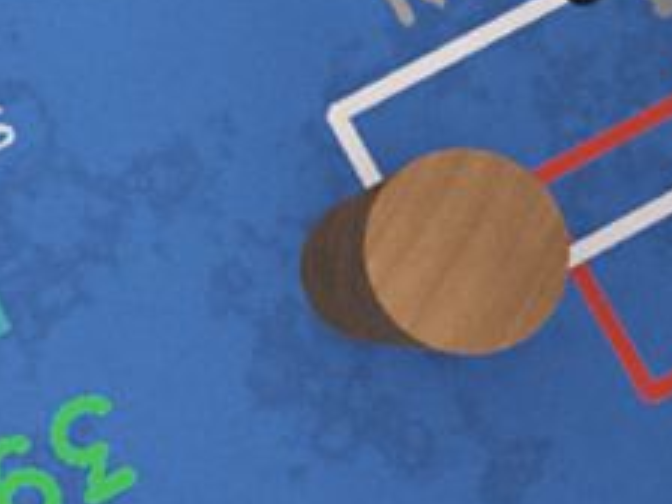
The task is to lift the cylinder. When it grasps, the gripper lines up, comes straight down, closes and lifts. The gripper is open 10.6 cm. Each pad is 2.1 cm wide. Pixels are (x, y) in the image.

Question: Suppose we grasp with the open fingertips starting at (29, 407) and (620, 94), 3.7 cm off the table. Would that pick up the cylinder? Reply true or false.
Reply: true
